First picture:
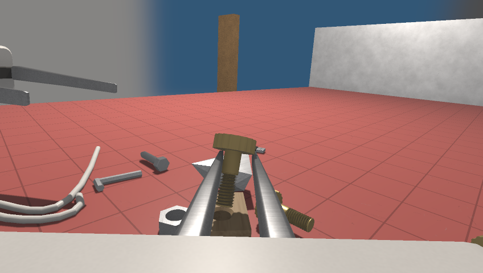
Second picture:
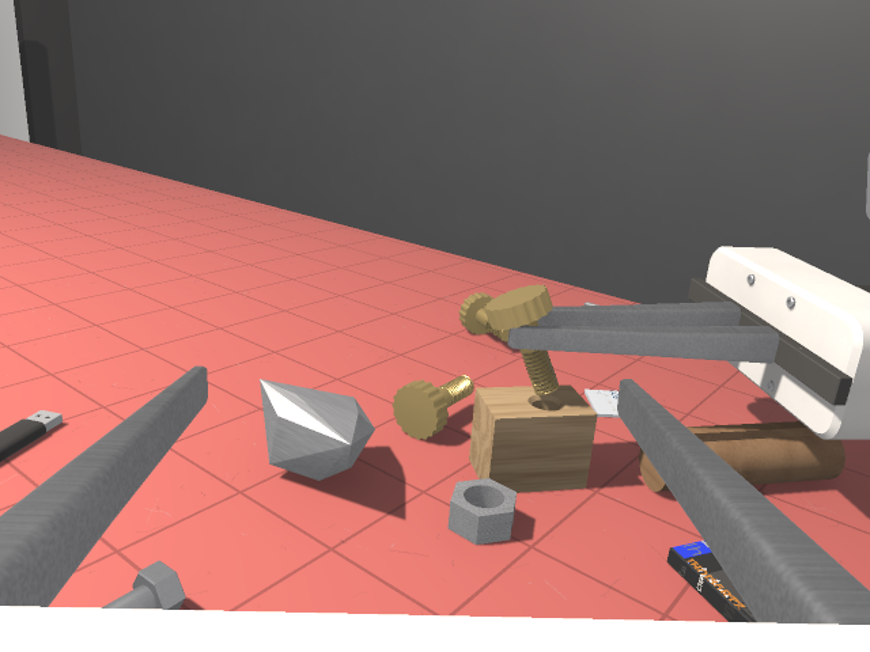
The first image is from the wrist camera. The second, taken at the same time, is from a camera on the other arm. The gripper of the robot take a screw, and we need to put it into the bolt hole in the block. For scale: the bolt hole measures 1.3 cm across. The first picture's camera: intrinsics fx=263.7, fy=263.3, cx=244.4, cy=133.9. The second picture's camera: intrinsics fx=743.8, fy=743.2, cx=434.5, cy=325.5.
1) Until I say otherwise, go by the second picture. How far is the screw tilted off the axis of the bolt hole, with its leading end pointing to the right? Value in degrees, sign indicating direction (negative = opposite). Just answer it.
24

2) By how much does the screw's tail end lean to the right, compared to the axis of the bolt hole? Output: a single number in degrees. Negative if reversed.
-24

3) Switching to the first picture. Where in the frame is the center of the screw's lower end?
(224, 205)

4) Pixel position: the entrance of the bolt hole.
(221, 213)

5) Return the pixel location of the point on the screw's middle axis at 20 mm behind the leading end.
(229, 175)

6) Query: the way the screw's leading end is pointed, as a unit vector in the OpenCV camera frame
[-0.16, 0.98, -0.14]

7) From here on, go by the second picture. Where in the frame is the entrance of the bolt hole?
(546, 402)

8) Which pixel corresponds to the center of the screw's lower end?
(547, 389)

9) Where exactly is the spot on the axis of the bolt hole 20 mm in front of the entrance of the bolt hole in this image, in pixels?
(552, 361)

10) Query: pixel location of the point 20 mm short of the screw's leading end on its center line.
(533, 350)

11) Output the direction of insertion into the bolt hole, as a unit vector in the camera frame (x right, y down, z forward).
[-0.07, 0.94, 0.34]

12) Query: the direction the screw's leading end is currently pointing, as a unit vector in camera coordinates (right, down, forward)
[0.34, 0.91, 0.25]

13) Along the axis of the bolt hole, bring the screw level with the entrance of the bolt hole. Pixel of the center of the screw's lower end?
(545, 400)

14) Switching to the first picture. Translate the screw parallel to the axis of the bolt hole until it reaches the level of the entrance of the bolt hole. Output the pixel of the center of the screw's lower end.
(223, 213)
